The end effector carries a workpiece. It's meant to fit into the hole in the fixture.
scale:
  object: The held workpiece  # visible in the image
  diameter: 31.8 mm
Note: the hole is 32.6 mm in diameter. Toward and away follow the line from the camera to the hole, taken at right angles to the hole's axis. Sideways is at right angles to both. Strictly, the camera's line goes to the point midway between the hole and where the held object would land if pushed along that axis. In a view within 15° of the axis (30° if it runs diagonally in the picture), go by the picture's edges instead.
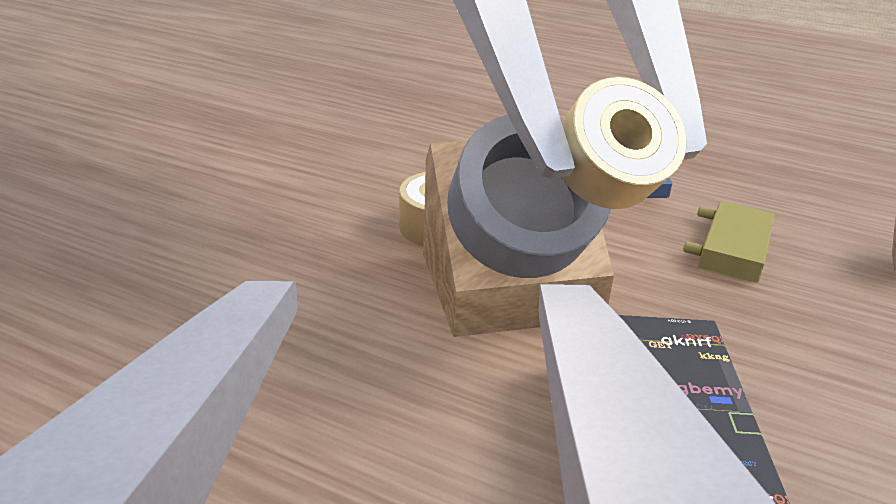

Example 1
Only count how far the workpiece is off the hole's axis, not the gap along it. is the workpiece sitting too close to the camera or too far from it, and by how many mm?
too far from the camera, 10.9 mm
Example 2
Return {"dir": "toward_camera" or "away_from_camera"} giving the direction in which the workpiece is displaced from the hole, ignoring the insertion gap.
{"dir": "away_from_camera"}
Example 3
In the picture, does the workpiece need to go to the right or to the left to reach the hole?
It needs to go to the left.
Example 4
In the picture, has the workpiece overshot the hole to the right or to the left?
It has overshot to the right.
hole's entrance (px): (537, 180)
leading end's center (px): (606, 156)
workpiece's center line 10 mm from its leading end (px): (621, 139)
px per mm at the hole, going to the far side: 3.0
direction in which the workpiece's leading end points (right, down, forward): [-0.23, 0.35, 0.91]
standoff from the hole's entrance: 12.4 mm
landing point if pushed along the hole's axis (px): (591, 177)
